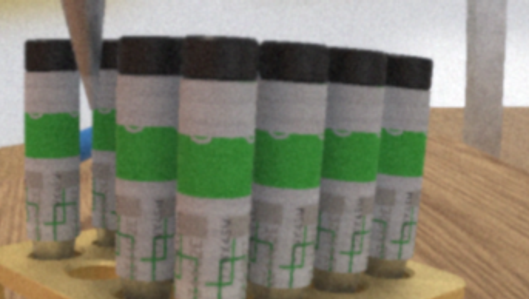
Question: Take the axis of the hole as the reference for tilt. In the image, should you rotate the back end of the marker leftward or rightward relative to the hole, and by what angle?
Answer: Rightward, 6°
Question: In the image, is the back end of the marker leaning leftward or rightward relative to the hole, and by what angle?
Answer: Leftward, 6°
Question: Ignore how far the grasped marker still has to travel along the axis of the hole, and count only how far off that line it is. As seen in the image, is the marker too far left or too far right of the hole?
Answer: Too far left
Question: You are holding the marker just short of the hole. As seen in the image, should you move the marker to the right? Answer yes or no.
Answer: Yes
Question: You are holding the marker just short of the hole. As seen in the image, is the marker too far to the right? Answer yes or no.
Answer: No
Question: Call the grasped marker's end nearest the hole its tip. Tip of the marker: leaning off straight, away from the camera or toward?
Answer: Away
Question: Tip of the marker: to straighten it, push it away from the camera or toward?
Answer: Toward
